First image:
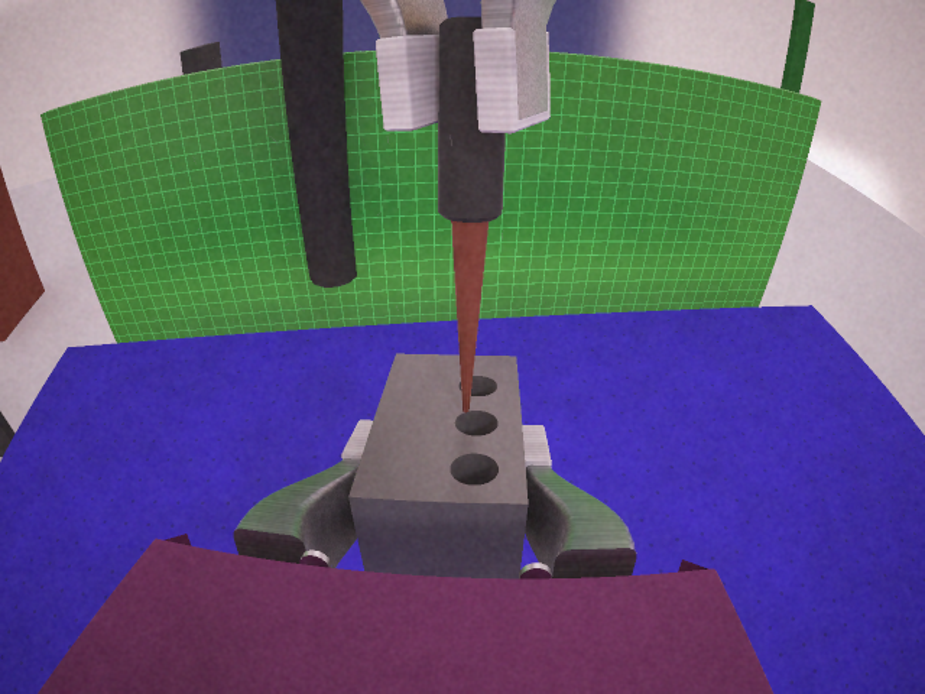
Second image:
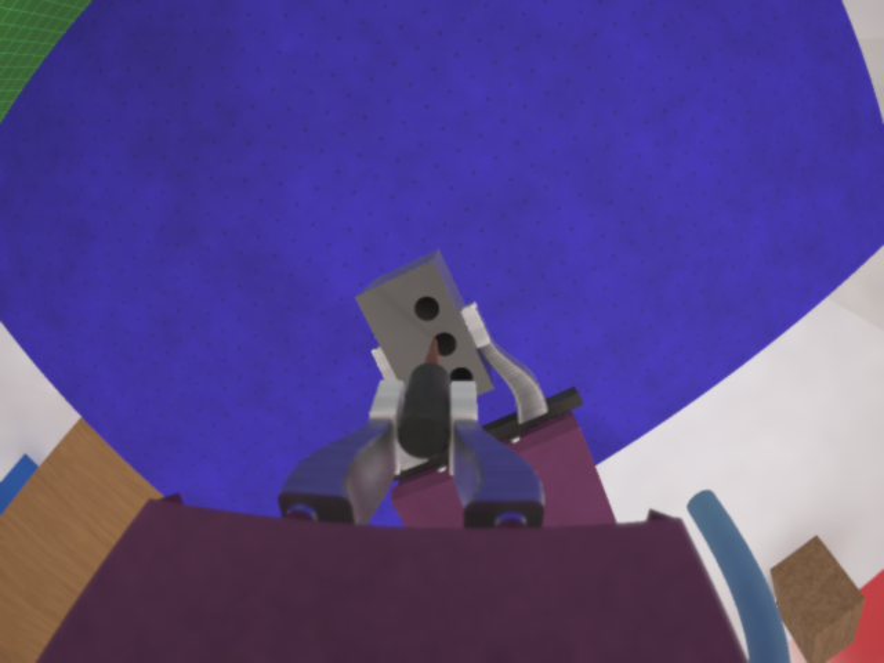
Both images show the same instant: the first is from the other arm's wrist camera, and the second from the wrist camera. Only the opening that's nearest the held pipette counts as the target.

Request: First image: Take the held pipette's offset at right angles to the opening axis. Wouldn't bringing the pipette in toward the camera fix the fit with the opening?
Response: Yes
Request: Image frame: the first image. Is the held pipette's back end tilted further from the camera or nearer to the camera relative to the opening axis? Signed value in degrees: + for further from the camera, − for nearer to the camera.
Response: -1
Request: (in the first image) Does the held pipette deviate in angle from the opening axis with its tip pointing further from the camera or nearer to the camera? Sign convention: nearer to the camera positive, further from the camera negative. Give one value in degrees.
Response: -1
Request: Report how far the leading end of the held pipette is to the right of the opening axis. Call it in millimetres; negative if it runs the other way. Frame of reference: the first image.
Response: -2.5
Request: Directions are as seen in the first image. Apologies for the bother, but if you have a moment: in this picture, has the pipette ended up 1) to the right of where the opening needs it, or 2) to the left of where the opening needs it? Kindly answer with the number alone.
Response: 2
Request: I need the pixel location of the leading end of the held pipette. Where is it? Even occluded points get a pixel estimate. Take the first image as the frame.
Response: (465, 410)
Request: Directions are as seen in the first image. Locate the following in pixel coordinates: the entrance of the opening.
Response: (476, 422)
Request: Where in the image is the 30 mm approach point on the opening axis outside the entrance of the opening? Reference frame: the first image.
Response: (477, 302)
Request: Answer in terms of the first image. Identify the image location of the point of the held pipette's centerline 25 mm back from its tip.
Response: (468, 314)
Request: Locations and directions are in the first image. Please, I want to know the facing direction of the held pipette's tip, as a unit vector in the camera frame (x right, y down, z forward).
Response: [-0.01, 0.88, 0.47]
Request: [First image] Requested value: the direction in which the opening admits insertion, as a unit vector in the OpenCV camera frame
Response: [0.00, 0.89, 0.46]
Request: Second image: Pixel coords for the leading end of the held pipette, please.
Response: (434, 340)
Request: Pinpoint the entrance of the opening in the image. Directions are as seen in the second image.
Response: (444, 344)
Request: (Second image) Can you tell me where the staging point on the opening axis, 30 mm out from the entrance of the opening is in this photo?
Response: (441, 369)
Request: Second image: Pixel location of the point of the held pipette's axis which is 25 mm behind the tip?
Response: (432, 359)
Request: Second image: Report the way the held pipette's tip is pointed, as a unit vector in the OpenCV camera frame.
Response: [0.02, -0.26, 0.97]
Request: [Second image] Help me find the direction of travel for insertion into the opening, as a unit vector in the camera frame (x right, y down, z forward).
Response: [0.04, -0.26, 0.97]
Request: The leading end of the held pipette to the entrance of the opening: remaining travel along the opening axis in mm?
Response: 0.9 mm
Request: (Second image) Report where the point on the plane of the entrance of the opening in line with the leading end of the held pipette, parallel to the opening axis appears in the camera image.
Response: (434, 339)
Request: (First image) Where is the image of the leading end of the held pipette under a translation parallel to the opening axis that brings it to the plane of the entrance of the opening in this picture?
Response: (465, 413)
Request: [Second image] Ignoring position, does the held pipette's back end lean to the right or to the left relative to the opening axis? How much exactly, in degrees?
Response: 1° right
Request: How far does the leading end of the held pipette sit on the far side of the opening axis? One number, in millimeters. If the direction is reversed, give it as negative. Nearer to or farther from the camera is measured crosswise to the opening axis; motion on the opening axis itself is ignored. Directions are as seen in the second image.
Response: -1.5
